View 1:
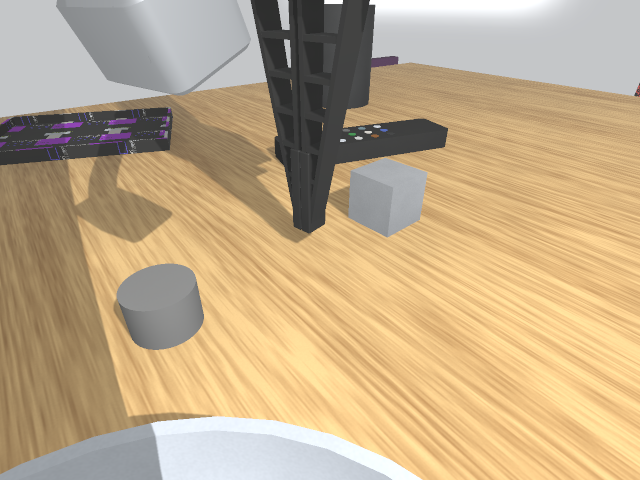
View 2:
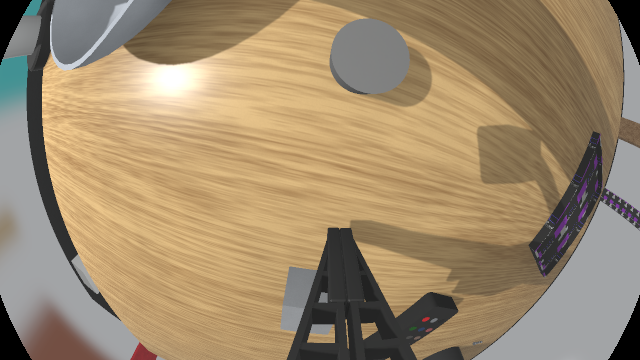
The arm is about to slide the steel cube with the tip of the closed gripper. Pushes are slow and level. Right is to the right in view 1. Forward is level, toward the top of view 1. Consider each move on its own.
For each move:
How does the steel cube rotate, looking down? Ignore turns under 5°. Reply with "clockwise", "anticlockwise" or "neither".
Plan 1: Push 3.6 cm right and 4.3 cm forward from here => clockwise
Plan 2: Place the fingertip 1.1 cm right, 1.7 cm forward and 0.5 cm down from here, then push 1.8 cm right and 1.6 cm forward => clockwise
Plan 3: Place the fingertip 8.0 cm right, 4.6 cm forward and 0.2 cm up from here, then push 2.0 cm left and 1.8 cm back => clockwise
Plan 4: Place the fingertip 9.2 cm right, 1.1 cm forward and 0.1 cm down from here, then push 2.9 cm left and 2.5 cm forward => anticlockwise
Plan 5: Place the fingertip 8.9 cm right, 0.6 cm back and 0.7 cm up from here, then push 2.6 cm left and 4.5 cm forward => anticlockwise
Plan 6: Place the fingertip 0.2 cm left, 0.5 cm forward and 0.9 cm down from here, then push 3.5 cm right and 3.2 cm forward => clockwise
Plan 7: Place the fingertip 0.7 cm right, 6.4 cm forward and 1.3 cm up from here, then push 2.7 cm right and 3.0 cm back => anticlockwise
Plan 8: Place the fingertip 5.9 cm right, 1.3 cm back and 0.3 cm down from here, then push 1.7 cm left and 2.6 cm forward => clockwise
